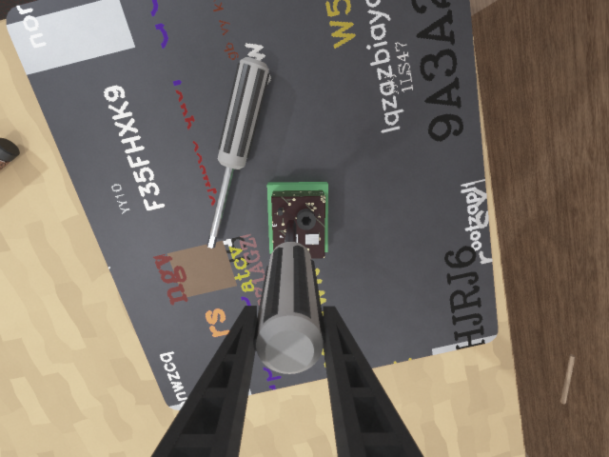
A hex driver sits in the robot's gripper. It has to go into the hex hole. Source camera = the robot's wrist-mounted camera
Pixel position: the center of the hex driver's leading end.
[291, 223]
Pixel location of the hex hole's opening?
[306, 220]
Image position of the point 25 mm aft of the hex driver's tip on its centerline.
[291, 234]
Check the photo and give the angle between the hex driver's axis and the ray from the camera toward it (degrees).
16
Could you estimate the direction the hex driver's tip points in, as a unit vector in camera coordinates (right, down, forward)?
[-0.03, -0.28, 0.96]
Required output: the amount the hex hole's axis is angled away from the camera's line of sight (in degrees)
15
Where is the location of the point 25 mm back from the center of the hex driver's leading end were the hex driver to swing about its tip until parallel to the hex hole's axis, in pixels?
[291, 234]
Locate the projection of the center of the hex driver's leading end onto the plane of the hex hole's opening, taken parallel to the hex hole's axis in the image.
[291, 223]
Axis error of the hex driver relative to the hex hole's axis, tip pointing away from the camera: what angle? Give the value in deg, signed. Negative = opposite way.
0
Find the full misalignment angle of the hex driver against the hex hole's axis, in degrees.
0
